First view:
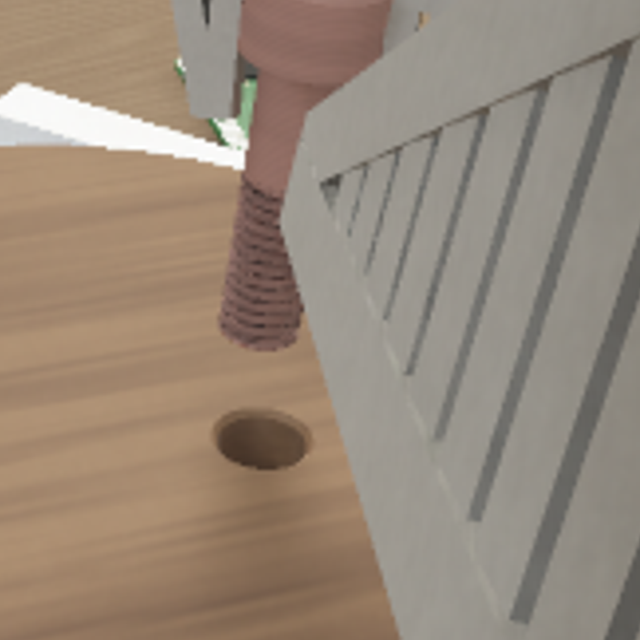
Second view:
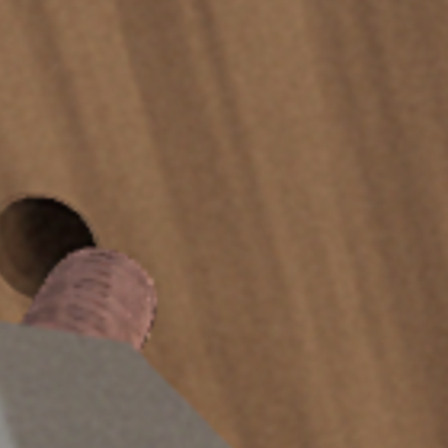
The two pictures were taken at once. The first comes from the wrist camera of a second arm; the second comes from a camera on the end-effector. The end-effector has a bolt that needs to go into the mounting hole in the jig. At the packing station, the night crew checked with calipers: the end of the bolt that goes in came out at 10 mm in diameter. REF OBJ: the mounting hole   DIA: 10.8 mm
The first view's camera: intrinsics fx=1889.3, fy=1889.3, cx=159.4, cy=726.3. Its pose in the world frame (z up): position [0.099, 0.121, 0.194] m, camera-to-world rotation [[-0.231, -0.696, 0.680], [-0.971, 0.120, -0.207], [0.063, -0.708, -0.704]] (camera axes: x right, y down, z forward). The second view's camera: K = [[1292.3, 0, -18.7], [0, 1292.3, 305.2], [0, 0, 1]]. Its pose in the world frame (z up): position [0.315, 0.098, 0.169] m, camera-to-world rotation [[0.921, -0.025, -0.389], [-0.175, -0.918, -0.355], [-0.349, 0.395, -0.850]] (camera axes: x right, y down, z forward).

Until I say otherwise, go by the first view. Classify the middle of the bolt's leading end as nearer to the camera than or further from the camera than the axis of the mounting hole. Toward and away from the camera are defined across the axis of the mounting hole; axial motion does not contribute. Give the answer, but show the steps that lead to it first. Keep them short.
The first view: tip at [257, 330], mounting hole at [262, 438]
The second view: tip at [103, 296], mounting hole at [39, 252]
Let g be the gap along the axis, d the offset away from the first view's camera, and s the offset to the right in the first view
s ≈ -2.1 mm
In the first view it looks 12.5 mm out along the axis: 0.81 g + 0.58 d = 12.5
In the second view it looks 6.6 mm across the axis (right is positive): 0.89 d + 0.46 s = 6.6
Solving: g = 9.3 mm, d = 8.5 mm
Answer: Further
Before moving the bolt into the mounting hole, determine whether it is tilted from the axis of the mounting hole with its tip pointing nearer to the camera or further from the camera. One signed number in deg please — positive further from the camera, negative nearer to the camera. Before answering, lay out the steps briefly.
If it were straight, the bolt would be seen about 57° from end-on
It's seen about 60° from end-on
Its rear end leans 60 - 57 = 3° further from the camera, so its tip points nearer to the camera
Answer: -3
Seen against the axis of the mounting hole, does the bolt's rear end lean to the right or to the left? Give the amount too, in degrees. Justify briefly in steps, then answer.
Tip at [257, 330]
30 mm back along its center line: [301, 89]
If it were straight, that would be at [285, 92]
The difference has a component of 15.4 px to the right
At about 9.29 px/mm, that's 15.4 / 9.29 = 1.7 mm
Its rear end leans asin(1.7 / 30) = 3° that way, so its tip points to the left
Answer: 3° right
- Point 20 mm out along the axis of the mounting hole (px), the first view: [280, 291]
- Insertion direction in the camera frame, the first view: [-0.06, 0.71, 0.70]
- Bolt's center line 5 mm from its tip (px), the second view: [88, 323]
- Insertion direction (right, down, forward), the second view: [0.35, -0.39, 0.85]
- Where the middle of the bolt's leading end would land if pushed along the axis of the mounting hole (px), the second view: [130, 258]
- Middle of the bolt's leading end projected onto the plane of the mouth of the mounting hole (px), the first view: [250, 395]
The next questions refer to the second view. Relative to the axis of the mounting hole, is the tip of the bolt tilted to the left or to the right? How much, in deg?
2° left
